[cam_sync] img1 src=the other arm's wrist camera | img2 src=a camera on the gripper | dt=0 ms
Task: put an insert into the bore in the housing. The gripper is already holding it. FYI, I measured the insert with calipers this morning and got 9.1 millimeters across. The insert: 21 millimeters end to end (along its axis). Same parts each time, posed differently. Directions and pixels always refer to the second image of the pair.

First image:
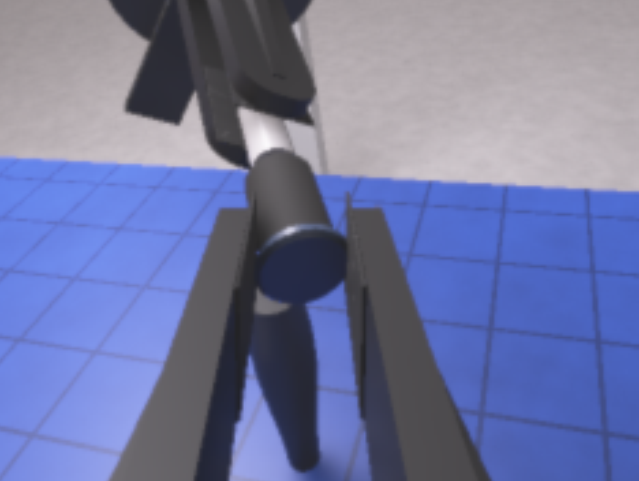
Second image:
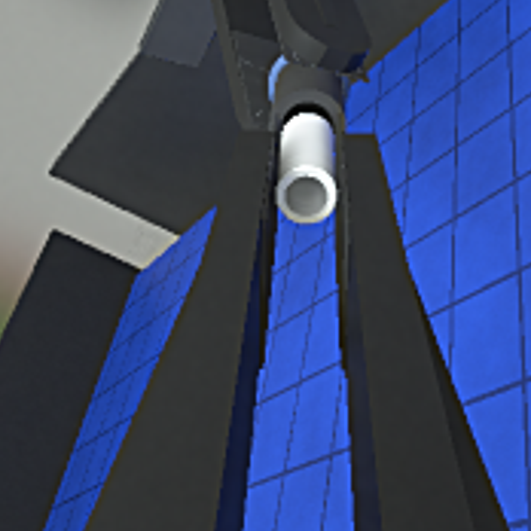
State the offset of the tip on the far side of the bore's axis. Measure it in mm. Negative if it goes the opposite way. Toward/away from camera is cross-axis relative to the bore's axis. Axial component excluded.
0
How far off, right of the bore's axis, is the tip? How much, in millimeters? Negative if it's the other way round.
0
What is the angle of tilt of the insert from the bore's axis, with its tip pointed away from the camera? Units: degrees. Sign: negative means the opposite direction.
0
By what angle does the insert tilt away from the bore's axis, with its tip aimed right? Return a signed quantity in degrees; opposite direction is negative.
0
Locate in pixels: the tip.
(307, 138)
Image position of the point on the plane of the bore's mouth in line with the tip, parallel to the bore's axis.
(308, 127)

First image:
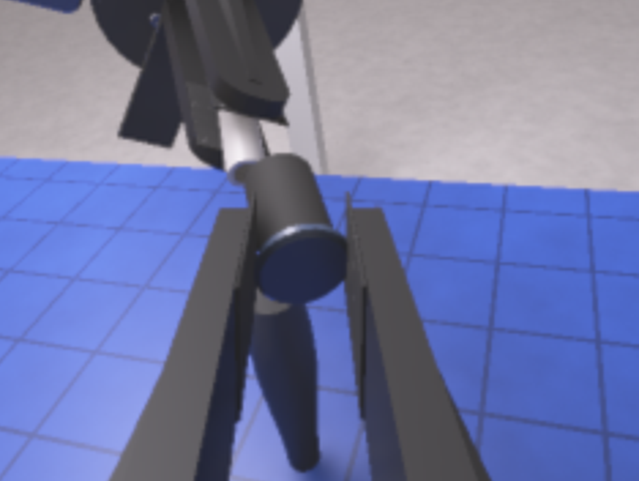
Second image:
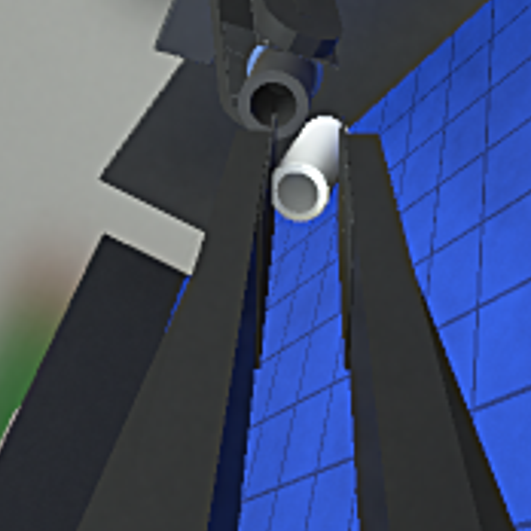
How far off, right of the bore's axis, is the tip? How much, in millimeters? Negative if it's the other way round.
11
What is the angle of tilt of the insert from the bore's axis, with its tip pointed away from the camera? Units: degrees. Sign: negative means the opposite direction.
0
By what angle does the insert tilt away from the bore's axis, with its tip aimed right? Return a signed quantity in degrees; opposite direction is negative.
9
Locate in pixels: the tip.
(326, 142)
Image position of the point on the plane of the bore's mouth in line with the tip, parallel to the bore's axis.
(330, 108)
